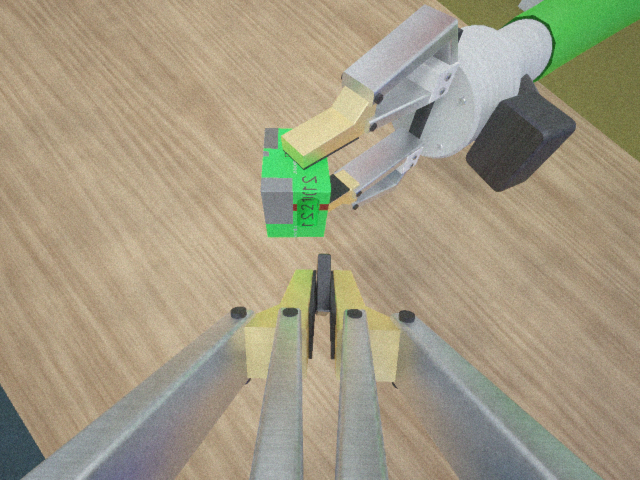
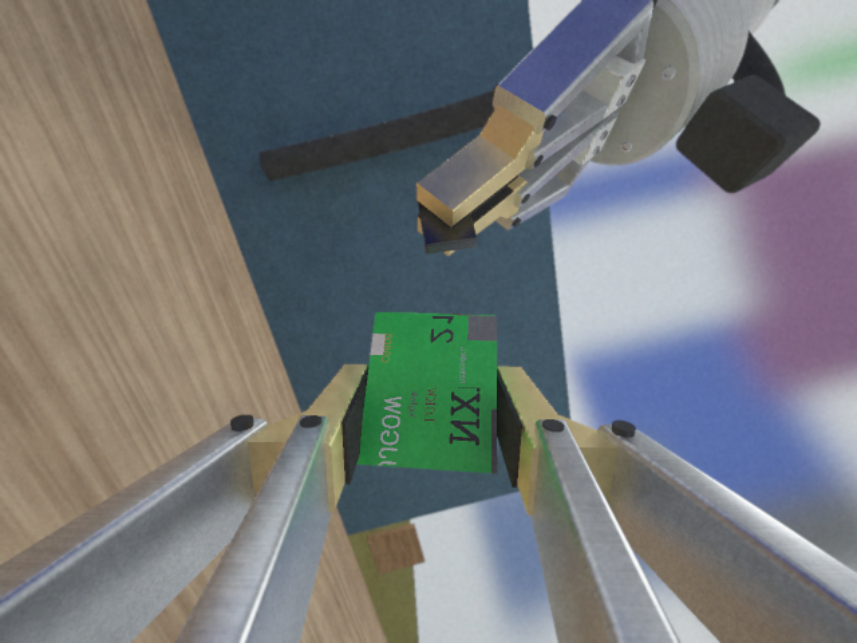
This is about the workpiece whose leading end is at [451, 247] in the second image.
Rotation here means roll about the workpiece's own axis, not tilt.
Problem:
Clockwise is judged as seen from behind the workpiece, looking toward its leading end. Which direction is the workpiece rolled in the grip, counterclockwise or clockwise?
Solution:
Clockwise
